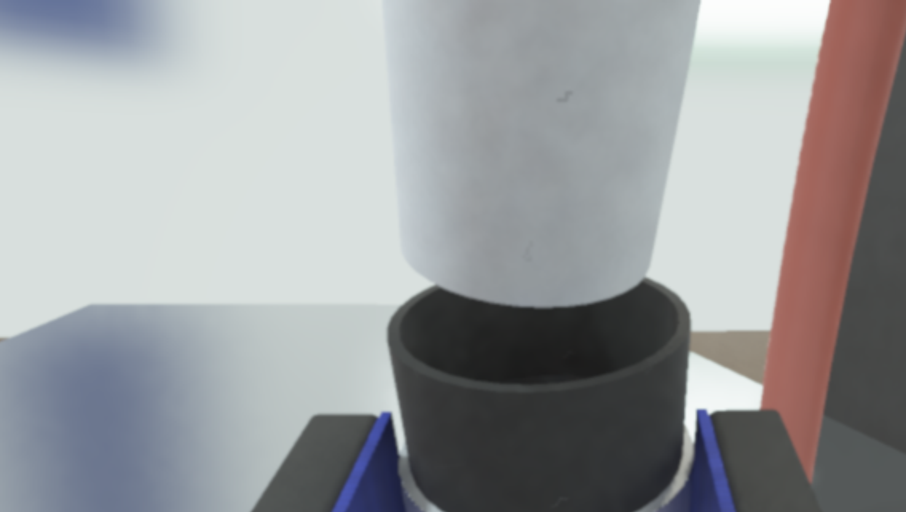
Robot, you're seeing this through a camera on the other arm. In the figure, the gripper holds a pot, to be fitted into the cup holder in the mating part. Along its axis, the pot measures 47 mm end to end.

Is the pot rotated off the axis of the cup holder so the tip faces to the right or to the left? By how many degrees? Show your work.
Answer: Tip at [527, 245]
20 mm back along its center line: [539, 49]
If it were straight, that would be at [515, 46]
The difference has a component of 23.6 px to the right
At about 10.46 px/mm, that's 23.6 / 10.46 = 2.3 mm
Its rear end leans asin(2.3 / 20) = 7° that way, so its tip points to the left
Answer: left, 7 deg

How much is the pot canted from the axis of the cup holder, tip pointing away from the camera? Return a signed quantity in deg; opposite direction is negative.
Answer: 6

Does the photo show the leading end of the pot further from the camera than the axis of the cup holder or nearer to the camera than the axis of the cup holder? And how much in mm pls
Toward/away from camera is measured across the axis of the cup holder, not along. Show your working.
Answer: Tip at [527, 245], cup holder at [539, 315]
Gap along the axis ≈ 11.9 mm
Pushed straight in, it lands at [533, 341]
Its miss has a component of 25.3 px nearer to the camera
Scale that way ≈ 3.47 px/mm
Offset = 25.3 / 3.47 = 7.3 mm
Answer: nearer, 7.3 mm

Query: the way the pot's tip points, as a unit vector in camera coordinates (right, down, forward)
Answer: [-0.10, 0.81, 0.58]

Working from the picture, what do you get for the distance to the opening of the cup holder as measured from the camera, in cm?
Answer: 9.1 cm
